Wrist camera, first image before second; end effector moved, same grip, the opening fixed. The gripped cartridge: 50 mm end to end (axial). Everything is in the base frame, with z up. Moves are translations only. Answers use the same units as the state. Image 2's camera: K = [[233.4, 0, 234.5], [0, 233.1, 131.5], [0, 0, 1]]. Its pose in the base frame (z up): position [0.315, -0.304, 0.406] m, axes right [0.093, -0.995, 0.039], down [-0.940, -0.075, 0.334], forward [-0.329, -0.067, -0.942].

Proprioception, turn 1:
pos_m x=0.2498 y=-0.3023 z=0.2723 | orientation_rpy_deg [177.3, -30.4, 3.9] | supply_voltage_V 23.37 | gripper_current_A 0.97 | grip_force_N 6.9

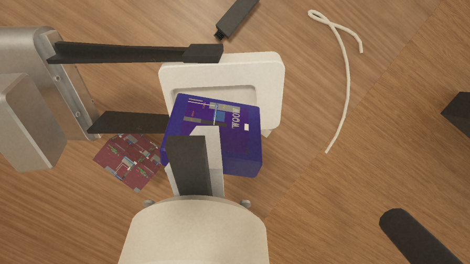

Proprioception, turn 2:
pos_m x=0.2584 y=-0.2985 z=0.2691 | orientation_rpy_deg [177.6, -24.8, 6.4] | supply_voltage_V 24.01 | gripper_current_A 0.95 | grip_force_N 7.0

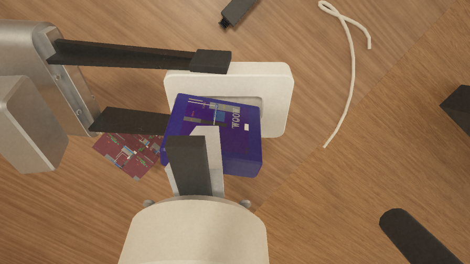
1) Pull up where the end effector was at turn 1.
x=0.2498 y=-0.3023 z=0.2723
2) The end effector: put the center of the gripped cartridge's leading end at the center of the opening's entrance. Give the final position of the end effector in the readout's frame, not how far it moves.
x=0.2564 y=-0.2996 z=0.2653
